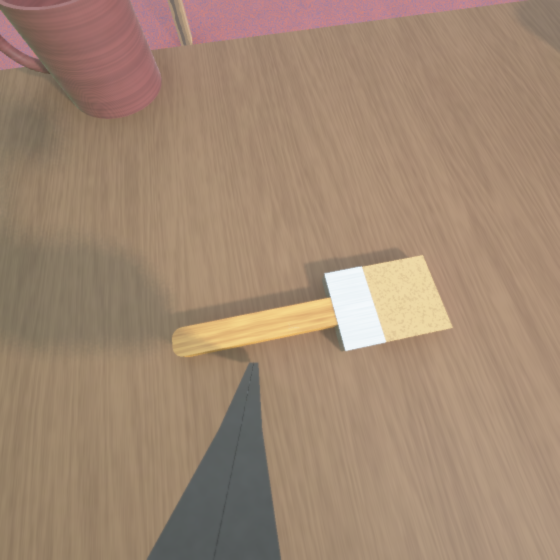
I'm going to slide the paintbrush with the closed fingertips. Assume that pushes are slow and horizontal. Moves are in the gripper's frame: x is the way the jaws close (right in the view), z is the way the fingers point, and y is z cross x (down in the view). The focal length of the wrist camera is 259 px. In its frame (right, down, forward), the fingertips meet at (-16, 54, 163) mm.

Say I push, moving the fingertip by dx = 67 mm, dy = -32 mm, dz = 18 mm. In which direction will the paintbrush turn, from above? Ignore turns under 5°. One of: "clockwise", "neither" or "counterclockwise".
neither

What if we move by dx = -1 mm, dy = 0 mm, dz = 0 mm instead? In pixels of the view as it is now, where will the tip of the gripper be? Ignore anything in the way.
(253, 366)

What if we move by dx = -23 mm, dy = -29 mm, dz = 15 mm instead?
(220, 314)
